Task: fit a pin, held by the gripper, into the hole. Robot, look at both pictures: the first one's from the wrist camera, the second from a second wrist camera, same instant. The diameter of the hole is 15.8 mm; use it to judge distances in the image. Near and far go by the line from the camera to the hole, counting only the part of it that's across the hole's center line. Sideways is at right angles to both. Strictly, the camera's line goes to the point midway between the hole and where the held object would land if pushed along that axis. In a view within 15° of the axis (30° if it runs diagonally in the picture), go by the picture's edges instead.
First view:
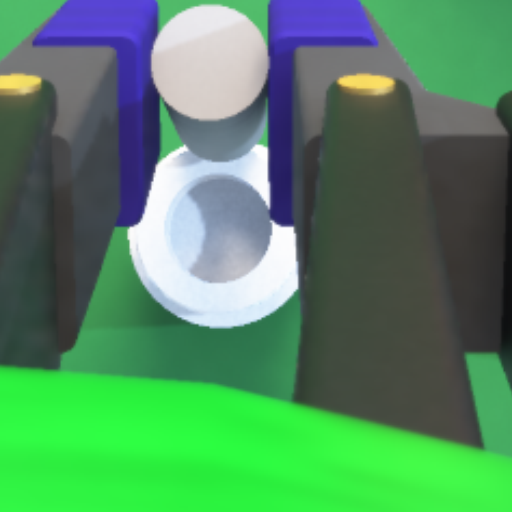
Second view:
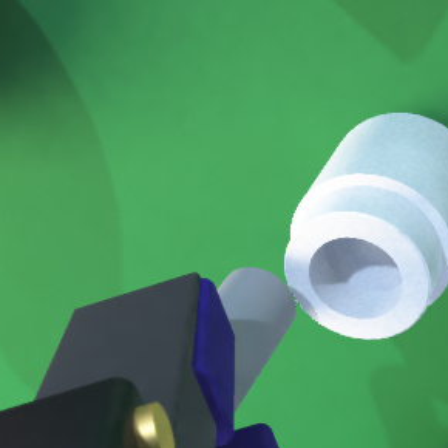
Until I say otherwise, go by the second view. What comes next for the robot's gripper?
Tilt the pin's rear end 2.0° right, pivoting on its tip. Shift the pin 11.9 mm right and 10.1 mm closer to the camera. Then guide it straight in.
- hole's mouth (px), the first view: [218, 227]
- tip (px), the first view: [220, 116]
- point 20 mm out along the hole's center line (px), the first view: [208, 220]
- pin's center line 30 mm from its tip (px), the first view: [212, 77]
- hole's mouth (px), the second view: [354, 279]
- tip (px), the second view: [258, 301]
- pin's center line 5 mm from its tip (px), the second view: [246, 318]
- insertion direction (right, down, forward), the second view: [0.36, -0.55, 0.75]
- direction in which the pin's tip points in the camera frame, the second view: [0.39, -0.52, 0.76]
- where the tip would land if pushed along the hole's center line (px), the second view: [268, 285]
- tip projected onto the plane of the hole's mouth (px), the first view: [222, 120]
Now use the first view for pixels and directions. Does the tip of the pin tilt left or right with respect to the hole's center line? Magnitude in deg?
left, 1.8°
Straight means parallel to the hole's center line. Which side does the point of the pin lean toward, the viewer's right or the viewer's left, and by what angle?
The viewer's left, 1.8°
